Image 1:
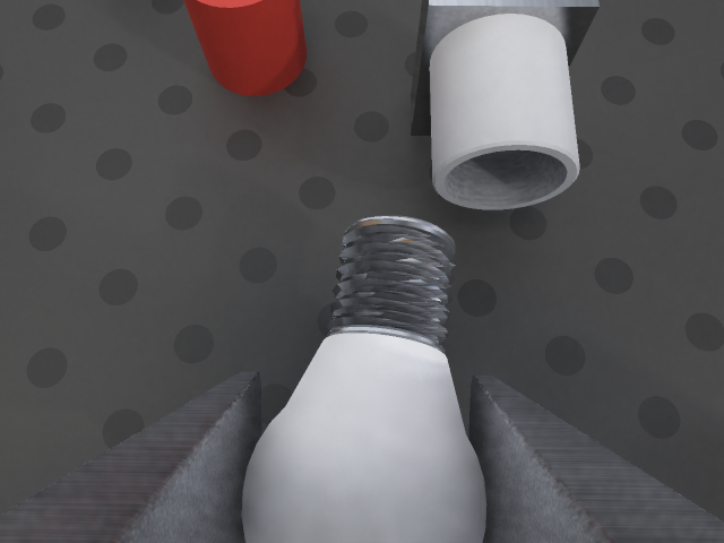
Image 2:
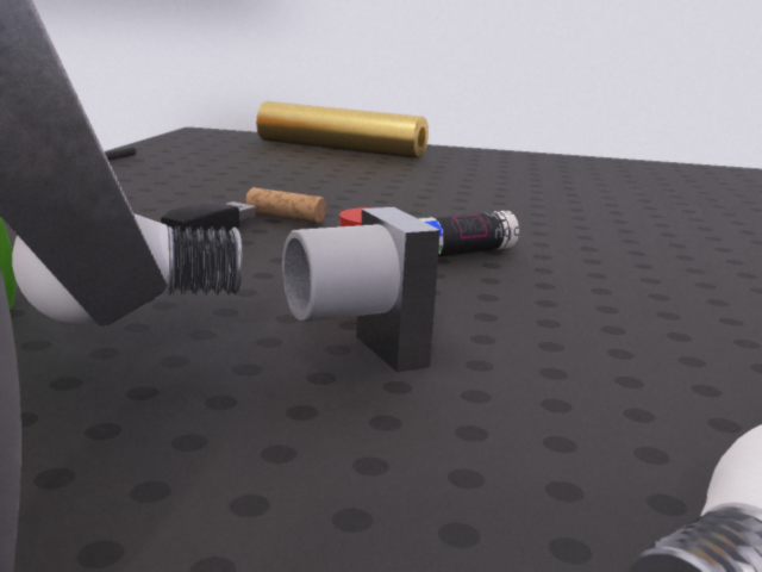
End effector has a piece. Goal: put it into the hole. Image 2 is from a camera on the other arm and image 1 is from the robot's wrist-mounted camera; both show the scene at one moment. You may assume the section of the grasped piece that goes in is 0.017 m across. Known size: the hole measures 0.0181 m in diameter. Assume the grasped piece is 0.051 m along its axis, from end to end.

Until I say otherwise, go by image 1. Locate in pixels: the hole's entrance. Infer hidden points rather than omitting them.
(504, 180)
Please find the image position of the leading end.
(400, 239)
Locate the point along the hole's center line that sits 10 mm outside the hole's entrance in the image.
(508, 242)
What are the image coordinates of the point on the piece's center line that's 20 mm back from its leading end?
(381, 373)
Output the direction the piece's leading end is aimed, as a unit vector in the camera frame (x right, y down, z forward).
[0.15, -0.92, 0.36]
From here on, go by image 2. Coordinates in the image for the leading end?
(237, 260)
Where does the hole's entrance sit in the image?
(296, 276)
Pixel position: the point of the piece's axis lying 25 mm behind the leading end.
(131, 260)
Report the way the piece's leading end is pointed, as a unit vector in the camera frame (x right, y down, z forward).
[0.95, -0.01, 0.31]
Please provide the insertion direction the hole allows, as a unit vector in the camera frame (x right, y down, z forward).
[0.90, -0.09, 0.42]
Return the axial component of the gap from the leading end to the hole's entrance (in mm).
10
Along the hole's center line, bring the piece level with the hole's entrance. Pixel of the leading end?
(275, 257)
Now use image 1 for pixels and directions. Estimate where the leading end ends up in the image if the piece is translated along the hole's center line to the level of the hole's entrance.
(399, 179)
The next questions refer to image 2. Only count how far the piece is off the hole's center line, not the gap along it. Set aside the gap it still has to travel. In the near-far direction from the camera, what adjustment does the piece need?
Move it nearer the camera.
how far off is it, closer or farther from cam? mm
farther, 15 mm
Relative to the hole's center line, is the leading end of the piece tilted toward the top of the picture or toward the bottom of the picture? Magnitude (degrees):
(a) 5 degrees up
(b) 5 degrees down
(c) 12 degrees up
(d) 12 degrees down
b
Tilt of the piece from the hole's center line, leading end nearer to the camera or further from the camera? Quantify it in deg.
7 degrees nearer
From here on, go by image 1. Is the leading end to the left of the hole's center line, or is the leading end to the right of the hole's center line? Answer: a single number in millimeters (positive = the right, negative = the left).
-16
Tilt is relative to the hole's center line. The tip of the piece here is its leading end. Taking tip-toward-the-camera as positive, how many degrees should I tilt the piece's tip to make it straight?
4 degrees
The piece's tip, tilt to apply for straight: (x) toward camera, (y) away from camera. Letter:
x
